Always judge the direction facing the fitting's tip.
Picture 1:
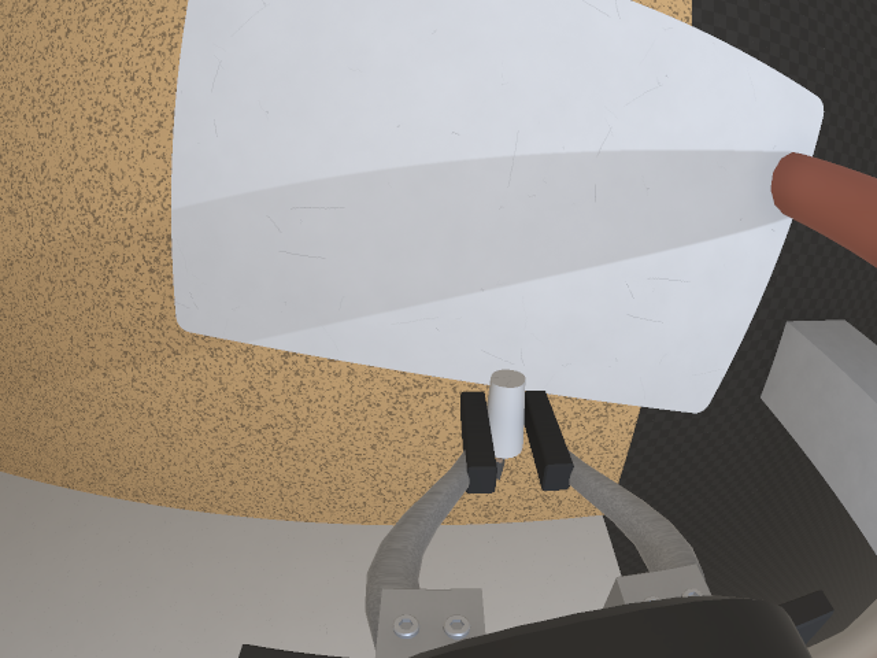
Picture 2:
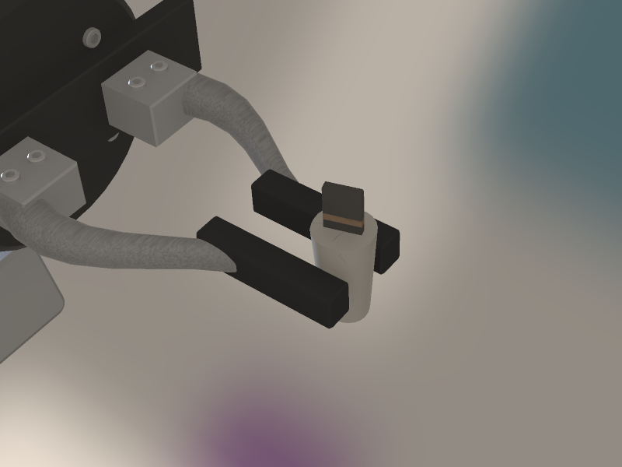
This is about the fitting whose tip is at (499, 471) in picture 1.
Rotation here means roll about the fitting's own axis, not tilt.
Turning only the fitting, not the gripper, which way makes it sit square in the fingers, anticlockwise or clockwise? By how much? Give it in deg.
17° clockwise
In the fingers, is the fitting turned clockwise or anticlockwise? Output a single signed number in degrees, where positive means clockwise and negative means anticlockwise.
-17
